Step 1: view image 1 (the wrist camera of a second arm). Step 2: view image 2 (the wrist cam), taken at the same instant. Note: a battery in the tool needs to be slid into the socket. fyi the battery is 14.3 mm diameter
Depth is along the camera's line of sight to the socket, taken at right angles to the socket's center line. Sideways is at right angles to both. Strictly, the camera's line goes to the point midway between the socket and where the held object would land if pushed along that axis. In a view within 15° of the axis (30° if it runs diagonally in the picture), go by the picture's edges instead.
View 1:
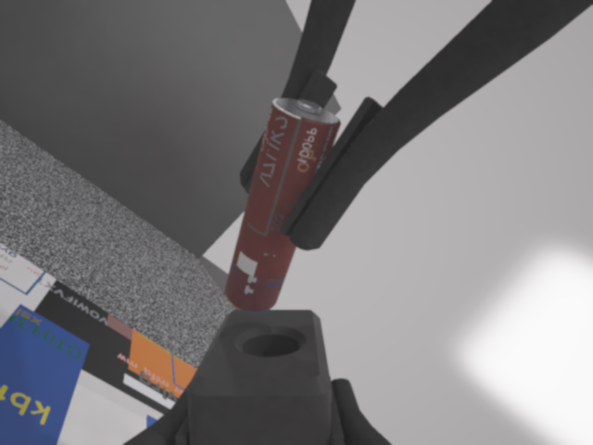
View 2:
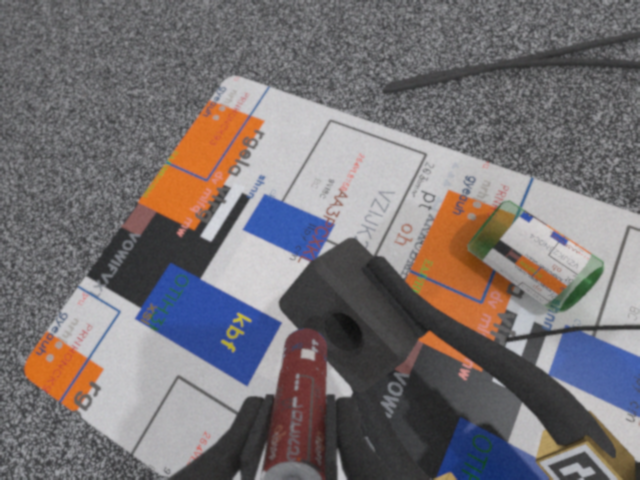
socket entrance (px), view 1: [270, 339]
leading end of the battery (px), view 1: [251, 293]
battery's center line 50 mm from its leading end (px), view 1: [307, 110]
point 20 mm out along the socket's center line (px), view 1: [269, 263]
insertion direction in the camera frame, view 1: [0.00, 0.99, 0.13]
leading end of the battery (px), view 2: [305, 346]
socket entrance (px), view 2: [340, 334]
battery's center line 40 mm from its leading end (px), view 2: [296, 445]
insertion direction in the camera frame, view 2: [0.51, -0.30, 0.81]
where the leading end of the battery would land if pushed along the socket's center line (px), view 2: [321, 331]
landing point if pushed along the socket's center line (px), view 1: [252, 331]
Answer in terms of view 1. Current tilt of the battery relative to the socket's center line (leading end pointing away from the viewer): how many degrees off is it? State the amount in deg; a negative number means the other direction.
26
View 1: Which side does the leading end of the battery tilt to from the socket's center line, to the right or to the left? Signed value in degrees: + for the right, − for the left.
-14
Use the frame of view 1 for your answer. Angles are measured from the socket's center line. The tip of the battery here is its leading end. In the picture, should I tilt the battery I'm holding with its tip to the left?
No
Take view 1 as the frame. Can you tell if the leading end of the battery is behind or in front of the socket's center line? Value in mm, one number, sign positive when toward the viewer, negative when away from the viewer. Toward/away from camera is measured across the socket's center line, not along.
-6
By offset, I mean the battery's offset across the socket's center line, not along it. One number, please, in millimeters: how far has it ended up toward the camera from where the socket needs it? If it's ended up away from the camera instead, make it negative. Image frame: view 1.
-6 mm
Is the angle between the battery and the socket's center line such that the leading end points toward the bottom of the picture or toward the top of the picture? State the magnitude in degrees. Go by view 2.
up, 23 deg
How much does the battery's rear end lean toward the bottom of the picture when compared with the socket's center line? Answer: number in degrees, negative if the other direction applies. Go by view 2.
23
